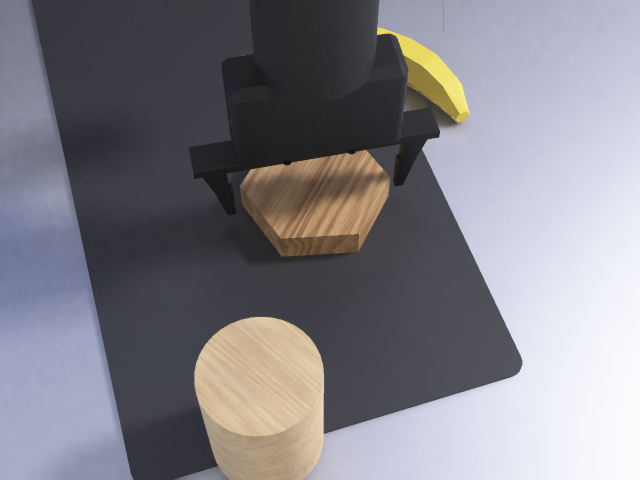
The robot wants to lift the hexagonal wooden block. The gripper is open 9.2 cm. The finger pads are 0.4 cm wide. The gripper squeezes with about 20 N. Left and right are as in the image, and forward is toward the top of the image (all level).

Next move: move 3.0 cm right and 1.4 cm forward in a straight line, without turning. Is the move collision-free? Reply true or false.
false
